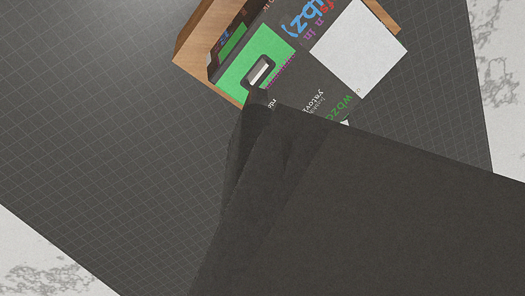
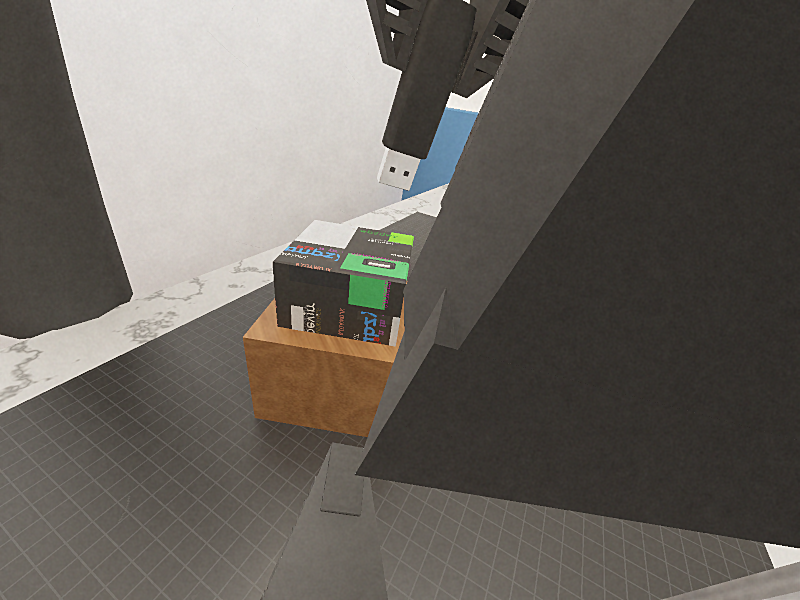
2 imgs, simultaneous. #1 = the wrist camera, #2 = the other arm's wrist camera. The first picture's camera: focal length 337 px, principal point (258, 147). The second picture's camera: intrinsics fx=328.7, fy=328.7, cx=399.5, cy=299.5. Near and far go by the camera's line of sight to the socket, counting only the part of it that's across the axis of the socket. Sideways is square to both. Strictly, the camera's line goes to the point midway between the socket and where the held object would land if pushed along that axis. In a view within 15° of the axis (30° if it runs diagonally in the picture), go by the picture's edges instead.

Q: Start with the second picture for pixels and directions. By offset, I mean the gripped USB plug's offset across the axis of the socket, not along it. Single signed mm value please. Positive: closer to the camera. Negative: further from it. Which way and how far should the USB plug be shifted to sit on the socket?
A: -7.5
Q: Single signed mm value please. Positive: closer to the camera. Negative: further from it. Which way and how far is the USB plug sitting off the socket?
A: 7.5
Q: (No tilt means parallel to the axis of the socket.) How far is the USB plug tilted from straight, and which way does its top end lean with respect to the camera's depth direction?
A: 3.1 degrees, top end toward the camera
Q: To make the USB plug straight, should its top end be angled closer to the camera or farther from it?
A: It should be angled farther from the camera.
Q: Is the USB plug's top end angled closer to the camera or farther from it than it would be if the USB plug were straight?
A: It's angled closer to the camera.
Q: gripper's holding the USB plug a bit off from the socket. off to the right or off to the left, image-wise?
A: to the right
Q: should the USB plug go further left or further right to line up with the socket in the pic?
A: further left
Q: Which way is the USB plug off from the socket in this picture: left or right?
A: right
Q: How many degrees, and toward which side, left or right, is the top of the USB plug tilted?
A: 11.6 degrees, right
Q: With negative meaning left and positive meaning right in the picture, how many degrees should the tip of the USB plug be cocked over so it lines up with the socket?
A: 11.6°
